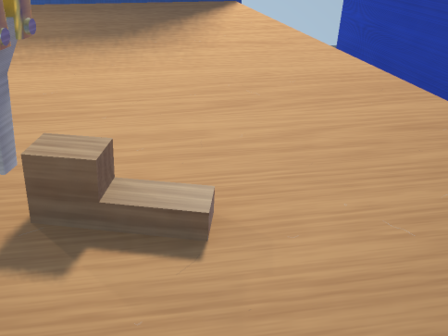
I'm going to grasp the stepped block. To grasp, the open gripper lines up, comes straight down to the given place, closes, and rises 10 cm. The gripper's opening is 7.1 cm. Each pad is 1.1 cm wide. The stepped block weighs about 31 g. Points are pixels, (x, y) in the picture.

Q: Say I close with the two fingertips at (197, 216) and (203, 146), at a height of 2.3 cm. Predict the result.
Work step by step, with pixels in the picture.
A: Way in: clear.
Between the pads: nothing. They close 0.8 cm short of it.
Answer: The fingers miss it, and close on air.
